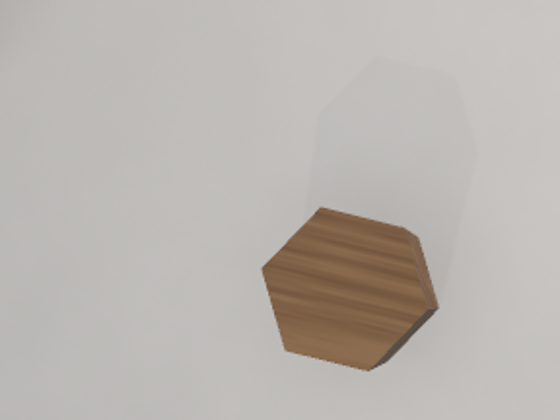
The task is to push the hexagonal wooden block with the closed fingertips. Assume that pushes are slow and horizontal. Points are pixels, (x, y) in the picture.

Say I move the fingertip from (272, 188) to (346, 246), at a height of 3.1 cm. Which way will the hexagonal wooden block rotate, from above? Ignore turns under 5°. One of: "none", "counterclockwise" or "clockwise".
clockwise
